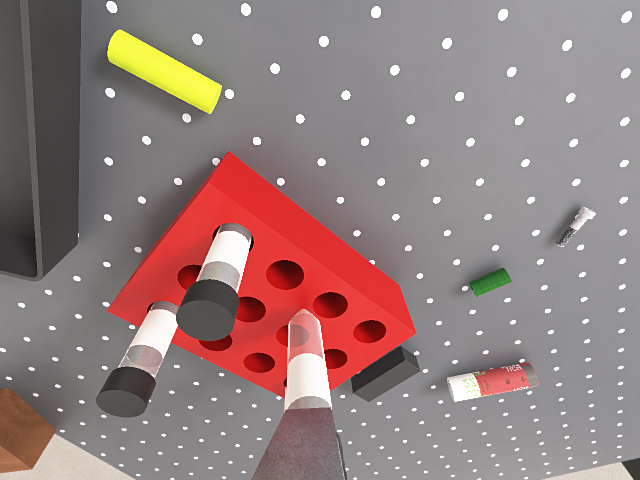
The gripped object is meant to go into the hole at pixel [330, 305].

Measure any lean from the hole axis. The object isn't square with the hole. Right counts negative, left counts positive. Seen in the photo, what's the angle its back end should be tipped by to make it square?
3°
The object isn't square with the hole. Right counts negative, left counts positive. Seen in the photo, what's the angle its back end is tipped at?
-3°
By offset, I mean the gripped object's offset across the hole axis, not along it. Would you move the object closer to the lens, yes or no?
Yes
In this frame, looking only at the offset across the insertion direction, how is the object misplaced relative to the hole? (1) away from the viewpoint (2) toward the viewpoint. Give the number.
1
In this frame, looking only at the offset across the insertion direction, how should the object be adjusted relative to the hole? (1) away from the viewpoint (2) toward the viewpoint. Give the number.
2
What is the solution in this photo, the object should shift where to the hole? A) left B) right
B
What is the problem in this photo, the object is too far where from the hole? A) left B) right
A
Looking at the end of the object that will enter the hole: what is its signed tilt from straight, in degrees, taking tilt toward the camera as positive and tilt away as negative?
-13°
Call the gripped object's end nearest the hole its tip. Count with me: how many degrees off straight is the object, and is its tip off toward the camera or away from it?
13 degrees, away from the camera.
